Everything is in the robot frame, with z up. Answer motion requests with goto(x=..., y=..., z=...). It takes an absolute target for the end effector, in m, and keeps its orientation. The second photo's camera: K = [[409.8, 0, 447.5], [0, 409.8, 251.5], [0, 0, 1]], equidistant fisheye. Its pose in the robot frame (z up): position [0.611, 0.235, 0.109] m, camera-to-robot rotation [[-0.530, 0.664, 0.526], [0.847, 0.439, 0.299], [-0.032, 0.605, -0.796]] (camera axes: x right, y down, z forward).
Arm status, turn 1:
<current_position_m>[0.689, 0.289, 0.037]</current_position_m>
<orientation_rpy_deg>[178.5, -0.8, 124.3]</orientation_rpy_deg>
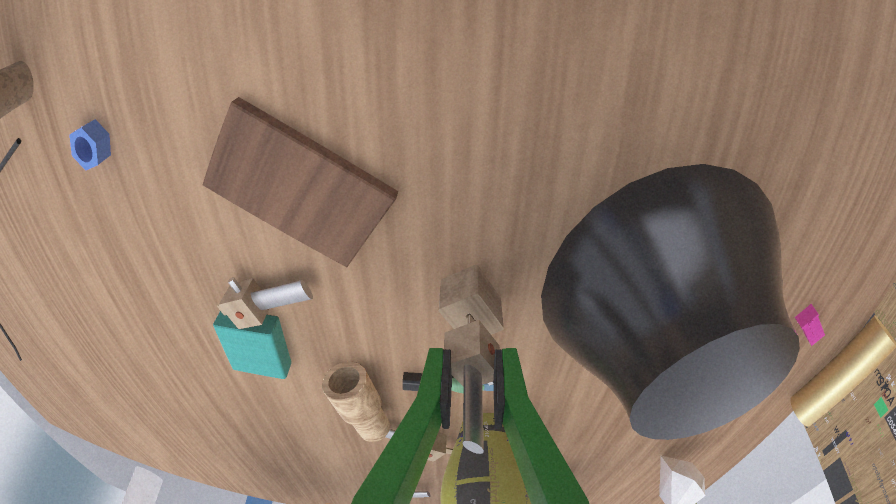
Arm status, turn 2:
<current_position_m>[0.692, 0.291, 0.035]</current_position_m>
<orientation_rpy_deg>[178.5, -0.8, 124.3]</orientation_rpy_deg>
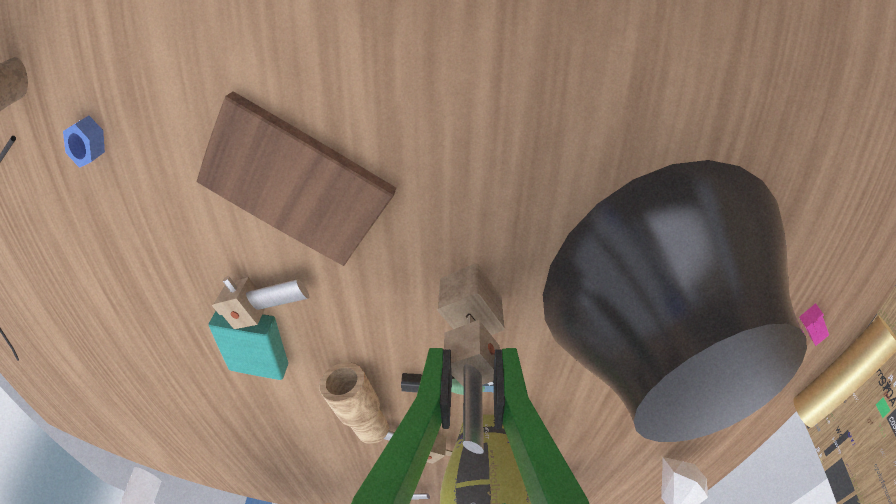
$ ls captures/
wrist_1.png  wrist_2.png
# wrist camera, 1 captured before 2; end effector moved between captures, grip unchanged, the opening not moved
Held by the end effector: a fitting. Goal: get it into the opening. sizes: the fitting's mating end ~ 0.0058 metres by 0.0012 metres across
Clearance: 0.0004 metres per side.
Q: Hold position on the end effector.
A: goto(x=0.692, y=0.291, z=0.035)

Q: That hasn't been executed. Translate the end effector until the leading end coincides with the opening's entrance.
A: goto(x=0.692, y=0.291, z=0.035)

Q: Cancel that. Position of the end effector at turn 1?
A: [0.689, 0.289, 0.037]

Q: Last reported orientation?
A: [178.5, -0.8, 124.3]
